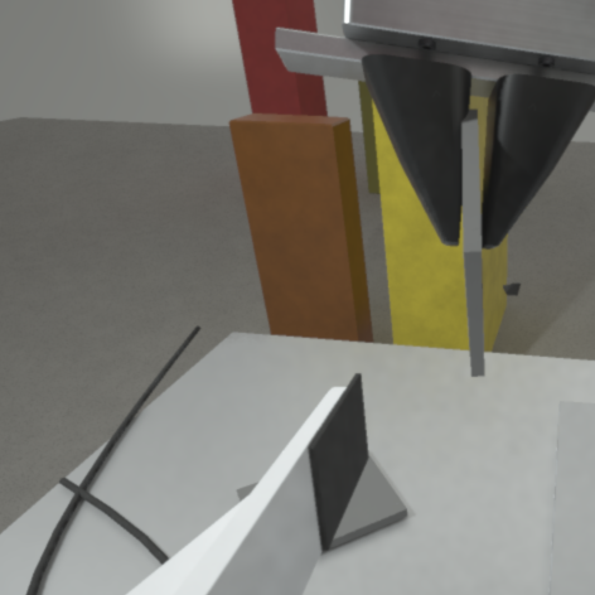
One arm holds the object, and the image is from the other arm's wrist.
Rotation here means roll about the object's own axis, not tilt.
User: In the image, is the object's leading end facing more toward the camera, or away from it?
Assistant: Toward
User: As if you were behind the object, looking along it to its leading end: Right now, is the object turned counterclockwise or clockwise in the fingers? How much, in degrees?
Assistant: 9° clockwise
